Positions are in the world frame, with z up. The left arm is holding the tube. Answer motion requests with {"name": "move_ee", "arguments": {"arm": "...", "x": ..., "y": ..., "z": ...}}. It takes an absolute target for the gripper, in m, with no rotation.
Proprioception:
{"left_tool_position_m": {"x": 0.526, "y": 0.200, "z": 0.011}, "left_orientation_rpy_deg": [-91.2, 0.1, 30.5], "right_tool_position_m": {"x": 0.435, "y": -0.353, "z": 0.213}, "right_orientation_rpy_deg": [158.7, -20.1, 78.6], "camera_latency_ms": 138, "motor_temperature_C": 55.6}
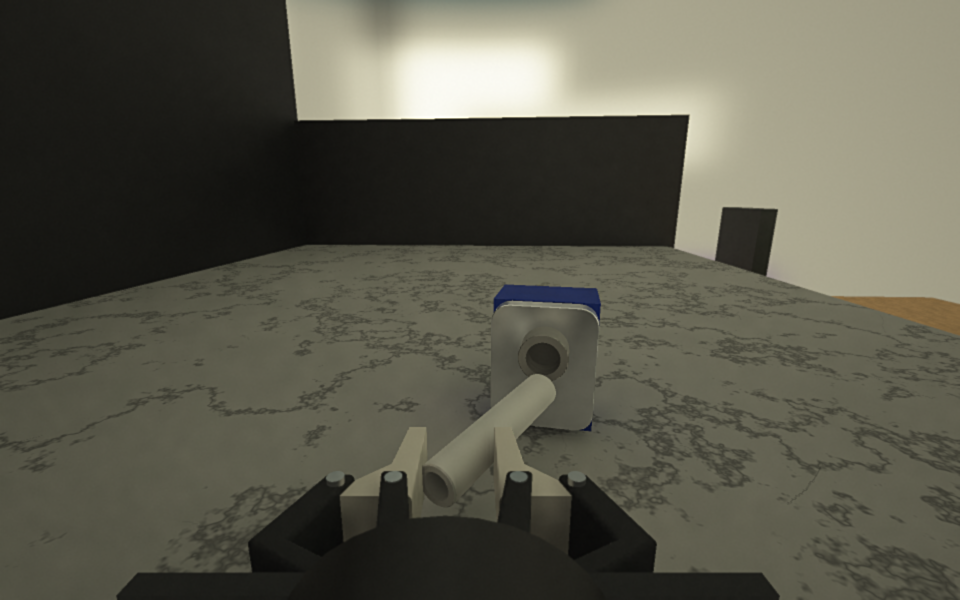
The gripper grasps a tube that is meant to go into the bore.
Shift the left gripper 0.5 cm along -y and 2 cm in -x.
{"name": "move_ee", "arguments": {"arm": "left", "x": 0.506, "y": 0.195, "z": 0.011}}
